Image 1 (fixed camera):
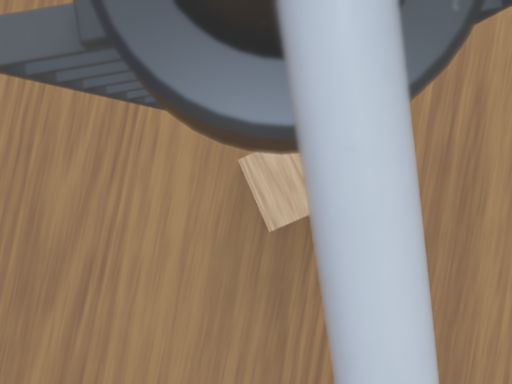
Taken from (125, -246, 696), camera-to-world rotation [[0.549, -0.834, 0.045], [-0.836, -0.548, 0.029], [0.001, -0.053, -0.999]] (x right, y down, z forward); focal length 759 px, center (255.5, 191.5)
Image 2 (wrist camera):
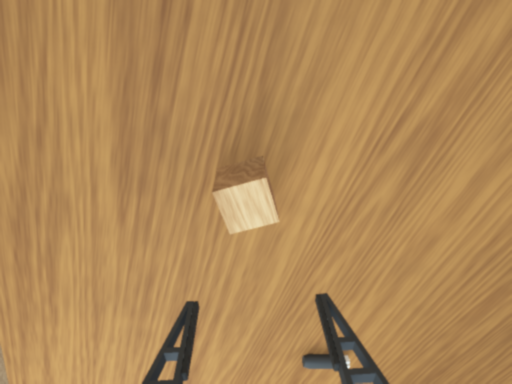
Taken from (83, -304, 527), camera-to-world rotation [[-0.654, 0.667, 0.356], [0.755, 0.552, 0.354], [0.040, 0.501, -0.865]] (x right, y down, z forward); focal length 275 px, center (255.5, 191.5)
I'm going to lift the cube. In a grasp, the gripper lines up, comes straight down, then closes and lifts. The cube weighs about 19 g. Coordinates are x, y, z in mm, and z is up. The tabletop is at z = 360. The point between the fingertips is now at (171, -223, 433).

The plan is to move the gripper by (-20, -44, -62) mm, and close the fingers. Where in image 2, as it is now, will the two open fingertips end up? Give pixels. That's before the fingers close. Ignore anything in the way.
(173, 174) and (269, 169)

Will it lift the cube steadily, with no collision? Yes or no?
No
